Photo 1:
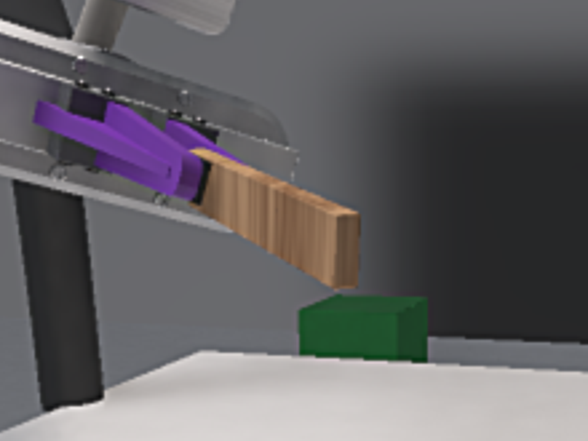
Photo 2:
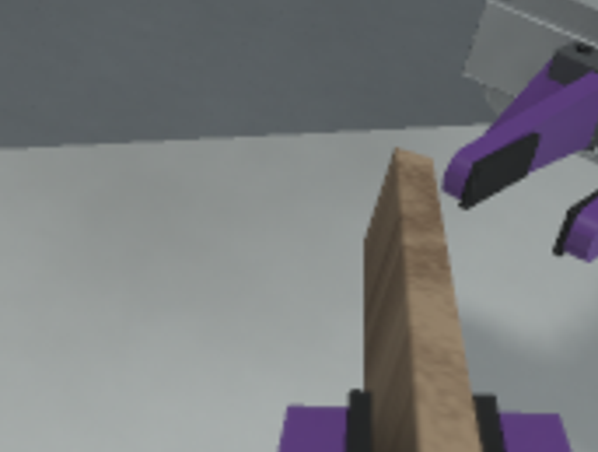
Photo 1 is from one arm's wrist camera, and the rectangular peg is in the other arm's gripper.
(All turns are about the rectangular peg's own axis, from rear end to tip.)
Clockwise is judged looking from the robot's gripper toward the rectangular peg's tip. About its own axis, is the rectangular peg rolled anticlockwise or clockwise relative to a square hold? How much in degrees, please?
Clockwise, 16°
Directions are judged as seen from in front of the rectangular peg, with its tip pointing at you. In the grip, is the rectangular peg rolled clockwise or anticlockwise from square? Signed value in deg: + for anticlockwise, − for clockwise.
16
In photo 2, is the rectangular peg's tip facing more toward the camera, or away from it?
Away
